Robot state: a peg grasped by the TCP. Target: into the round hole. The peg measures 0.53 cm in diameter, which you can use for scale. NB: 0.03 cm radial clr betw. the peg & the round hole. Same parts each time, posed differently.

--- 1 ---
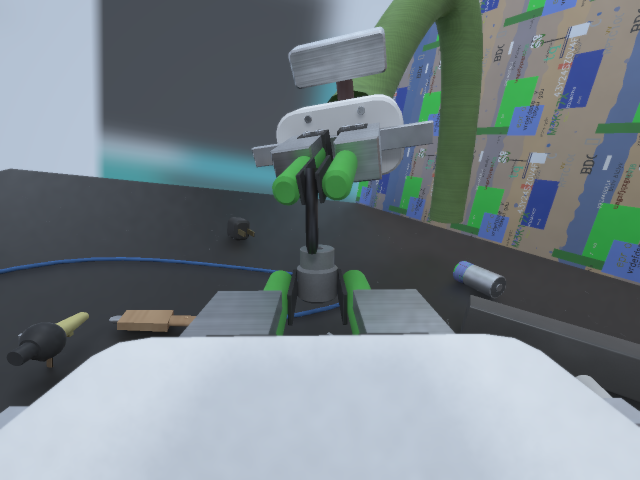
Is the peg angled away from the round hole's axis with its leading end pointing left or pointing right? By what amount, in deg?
0°
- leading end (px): (312, 253)

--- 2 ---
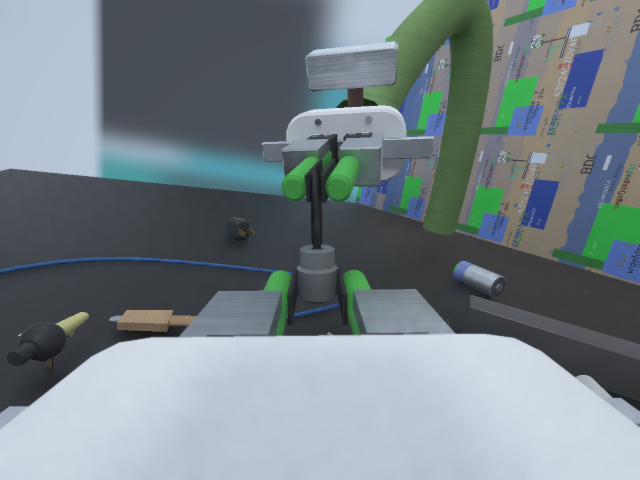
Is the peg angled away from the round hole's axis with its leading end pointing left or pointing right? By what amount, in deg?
0°
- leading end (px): (317, 247)

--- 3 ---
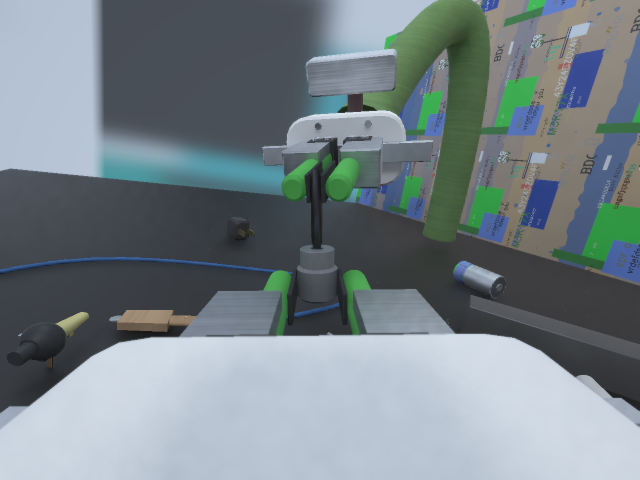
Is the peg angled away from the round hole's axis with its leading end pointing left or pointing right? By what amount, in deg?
0°
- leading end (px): (317, 247)

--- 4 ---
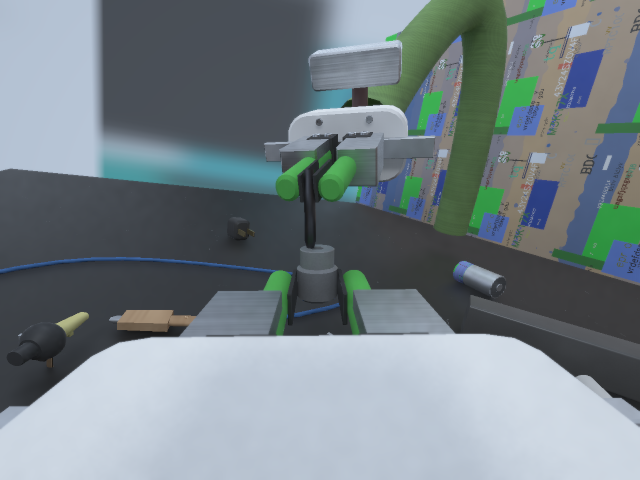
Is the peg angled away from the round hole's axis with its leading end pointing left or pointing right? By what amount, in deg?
0°
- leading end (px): (310, 247)

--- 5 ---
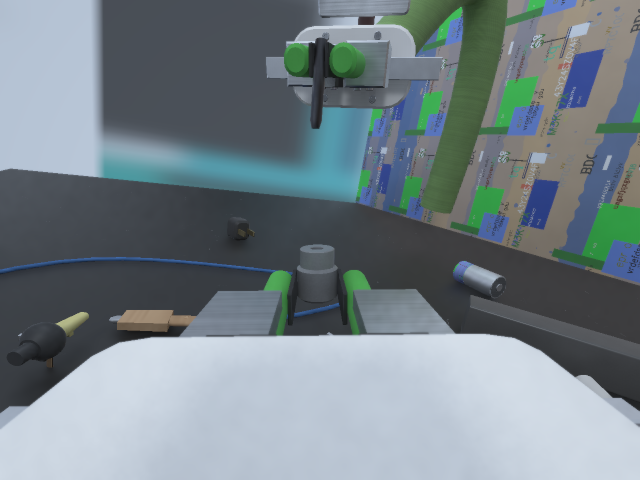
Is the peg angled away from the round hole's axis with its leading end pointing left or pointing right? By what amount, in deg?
5° left
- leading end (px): (315, 128)

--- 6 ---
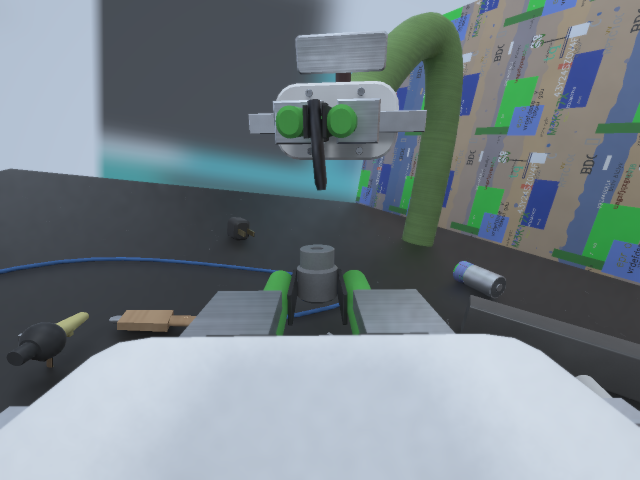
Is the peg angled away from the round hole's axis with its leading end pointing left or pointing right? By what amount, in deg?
5° right
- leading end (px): (321, 190)

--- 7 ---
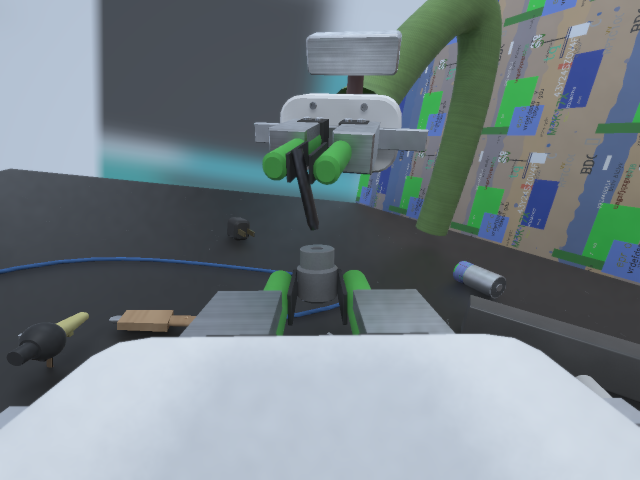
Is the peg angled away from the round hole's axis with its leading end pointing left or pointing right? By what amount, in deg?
12° right
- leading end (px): (314, 229)

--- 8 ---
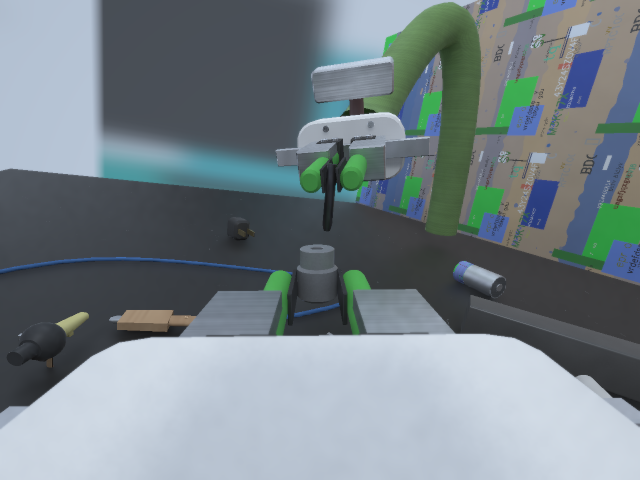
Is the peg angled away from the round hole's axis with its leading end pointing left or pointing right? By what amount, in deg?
5° left
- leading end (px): (326, 230)
